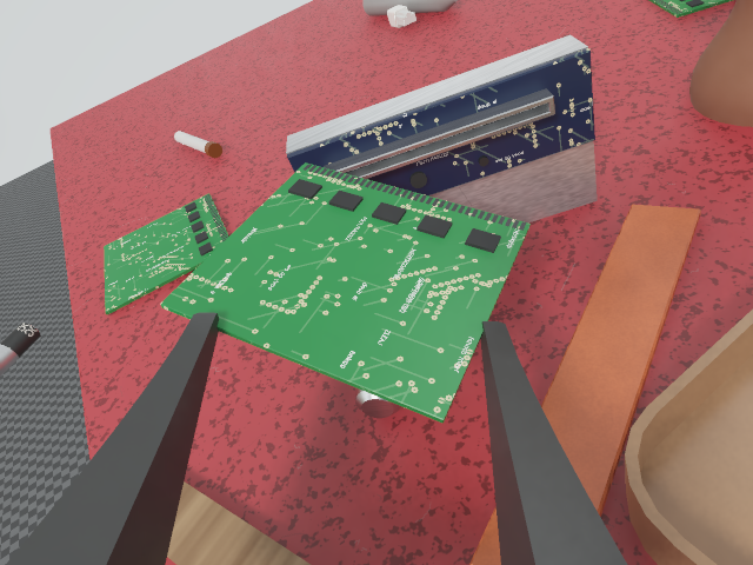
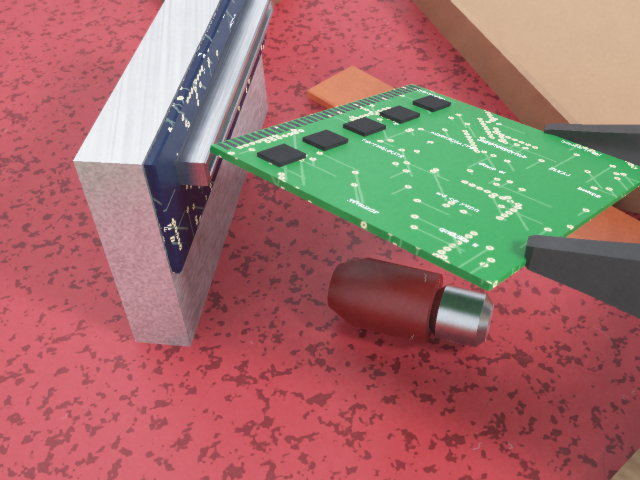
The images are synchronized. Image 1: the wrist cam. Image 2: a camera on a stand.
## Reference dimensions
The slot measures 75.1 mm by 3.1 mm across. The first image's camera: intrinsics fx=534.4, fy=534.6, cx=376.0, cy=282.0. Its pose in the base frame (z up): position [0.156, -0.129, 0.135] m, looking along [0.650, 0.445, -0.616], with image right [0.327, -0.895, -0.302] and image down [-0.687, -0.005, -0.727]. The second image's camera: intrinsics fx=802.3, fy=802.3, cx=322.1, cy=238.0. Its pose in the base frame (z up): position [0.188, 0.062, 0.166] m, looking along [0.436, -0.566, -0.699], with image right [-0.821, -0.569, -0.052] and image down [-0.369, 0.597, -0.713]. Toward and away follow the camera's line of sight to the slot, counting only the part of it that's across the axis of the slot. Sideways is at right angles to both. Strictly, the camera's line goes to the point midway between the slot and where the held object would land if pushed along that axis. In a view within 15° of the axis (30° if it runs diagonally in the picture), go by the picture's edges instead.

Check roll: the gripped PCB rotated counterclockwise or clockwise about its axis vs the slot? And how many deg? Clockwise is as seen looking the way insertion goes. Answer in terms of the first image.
18 deg clockwise
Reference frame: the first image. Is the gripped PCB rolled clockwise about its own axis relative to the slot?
Yes
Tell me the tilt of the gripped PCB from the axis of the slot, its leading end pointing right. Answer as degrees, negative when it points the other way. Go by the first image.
32
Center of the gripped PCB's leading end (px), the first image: [409, 192]
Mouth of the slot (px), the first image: [438, 145]
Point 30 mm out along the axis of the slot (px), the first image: [459, 188]
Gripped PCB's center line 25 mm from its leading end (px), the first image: [373, 242]
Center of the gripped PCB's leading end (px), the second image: [323, 113]
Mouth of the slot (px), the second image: [244, 76]
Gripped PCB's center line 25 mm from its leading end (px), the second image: [406, 148]
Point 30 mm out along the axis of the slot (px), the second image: [360, 80]
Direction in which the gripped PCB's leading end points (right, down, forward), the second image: [-0.75, -0.40, 0.53]
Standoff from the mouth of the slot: 22.5 mm
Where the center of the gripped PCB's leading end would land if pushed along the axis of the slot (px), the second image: [233, 109]
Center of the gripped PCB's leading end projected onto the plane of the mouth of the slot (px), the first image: [399, 160]
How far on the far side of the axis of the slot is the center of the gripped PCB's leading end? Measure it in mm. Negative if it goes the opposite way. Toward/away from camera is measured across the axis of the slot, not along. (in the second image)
-11.1
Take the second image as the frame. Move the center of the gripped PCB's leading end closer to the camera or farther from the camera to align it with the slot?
Farther
